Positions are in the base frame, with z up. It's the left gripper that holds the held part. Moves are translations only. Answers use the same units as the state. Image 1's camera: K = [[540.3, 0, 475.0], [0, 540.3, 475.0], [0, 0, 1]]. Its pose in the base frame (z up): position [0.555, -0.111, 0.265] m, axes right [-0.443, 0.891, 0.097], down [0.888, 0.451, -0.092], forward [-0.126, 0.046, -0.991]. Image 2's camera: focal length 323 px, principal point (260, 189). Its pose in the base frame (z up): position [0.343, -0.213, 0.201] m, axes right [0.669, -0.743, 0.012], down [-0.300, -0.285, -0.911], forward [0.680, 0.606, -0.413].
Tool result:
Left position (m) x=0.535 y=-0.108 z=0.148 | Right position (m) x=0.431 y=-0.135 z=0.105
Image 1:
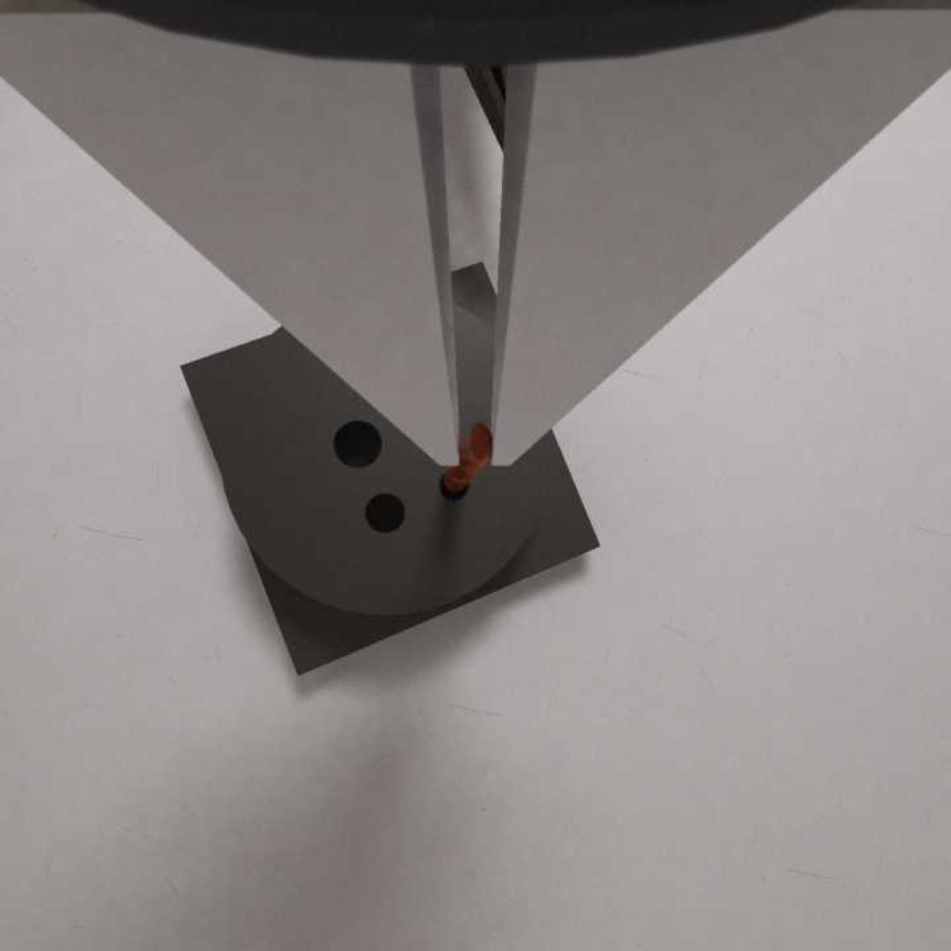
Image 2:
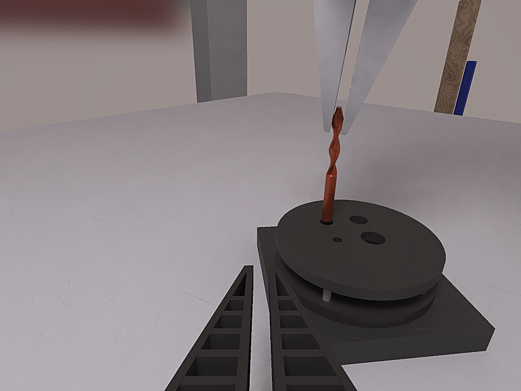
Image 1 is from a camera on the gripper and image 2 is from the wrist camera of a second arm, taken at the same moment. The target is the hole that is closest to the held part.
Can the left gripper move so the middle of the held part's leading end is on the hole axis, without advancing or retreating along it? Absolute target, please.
x=0.536 y=-0.107 z=0.148
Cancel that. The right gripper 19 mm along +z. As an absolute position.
x=0.431 y=-0.135 z=0.124
